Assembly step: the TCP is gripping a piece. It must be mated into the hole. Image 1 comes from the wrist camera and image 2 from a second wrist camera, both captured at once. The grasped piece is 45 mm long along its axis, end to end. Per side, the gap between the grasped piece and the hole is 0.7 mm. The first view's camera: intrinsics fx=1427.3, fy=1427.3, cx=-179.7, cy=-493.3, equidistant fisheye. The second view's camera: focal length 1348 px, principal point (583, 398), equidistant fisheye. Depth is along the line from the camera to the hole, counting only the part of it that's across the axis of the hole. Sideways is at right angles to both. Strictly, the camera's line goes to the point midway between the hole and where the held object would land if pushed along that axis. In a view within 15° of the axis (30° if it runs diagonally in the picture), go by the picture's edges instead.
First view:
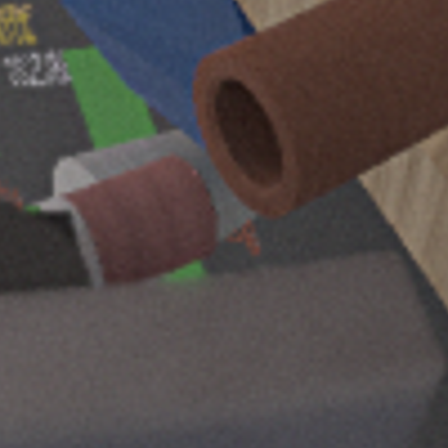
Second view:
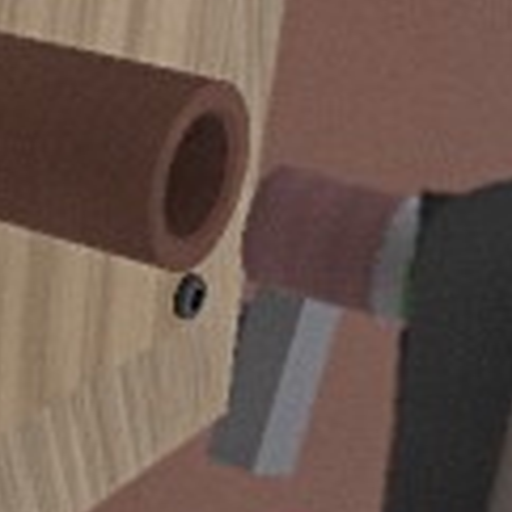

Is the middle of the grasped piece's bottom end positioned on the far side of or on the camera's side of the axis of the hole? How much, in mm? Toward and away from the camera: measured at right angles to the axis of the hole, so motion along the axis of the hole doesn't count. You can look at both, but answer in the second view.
4 mm to the camera's side
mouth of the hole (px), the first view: (243, 136)
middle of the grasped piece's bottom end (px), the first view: (191, 204)
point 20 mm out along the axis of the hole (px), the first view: (61, 217)
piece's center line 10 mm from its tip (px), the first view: (95, 242)
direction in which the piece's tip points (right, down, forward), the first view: [0.94, -0.17, 0.29]
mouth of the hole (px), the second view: (202, 177)
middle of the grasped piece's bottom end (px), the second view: (265, 221)
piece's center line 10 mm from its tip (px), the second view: (374, 252)
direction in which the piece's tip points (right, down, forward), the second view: [-0.95, -0.29, 0.10]
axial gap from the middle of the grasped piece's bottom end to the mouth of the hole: 9 mm
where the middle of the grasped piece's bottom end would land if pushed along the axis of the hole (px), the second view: (176, 197)
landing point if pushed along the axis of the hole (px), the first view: (269, 167)
